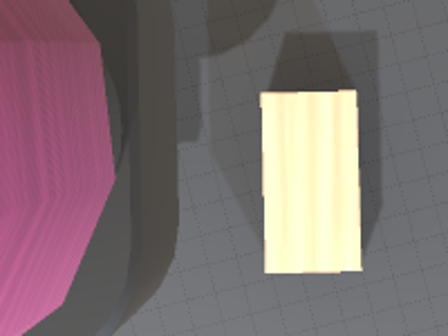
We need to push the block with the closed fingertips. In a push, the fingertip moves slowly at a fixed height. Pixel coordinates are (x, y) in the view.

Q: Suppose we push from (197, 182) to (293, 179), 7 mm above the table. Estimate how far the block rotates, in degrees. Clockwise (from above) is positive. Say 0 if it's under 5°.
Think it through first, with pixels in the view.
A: In the view, it goes mostly right.
The center of mass is at (312, 179).
The push's line passes through the center of mass.
Pushing right, through the center of mass, slides it with almost no turn.
Answer: 0
